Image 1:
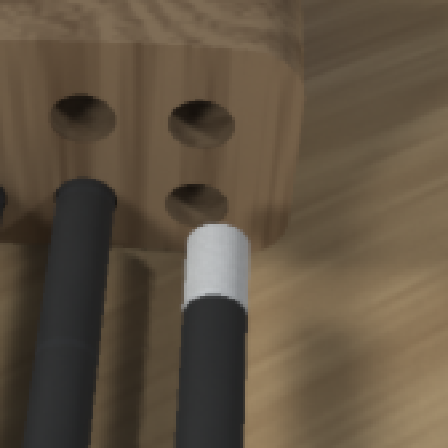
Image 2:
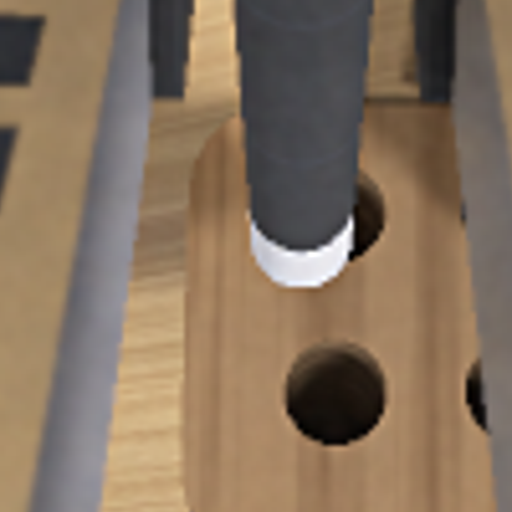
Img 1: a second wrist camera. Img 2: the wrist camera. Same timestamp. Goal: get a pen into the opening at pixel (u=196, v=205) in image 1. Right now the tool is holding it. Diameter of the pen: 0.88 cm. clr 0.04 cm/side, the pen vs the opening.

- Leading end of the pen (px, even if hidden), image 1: (218, 240)
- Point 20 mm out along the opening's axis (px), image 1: (191, 299)
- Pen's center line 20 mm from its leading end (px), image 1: (214, 342)
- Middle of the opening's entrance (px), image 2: (336, 212)
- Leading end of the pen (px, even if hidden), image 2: (301, 240)
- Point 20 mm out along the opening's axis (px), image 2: (339, 157)
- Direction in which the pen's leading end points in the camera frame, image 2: [-0.04, 0.42, 0.91]
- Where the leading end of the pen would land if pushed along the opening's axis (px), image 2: (301, 271)
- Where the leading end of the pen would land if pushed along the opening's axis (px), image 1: (220, 181)
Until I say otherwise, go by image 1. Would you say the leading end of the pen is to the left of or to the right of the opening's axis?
Right
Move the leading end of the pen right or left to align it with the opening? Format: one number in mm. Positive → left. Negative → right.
3.4
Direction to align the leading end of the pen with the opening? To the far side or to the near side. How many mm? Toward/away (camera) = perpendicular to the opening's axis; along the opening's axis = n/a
5.5 mm to the far side
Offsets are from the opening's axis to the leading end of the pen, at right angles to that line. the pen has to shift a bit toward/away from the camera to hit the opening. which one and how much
away, 5.5 mm
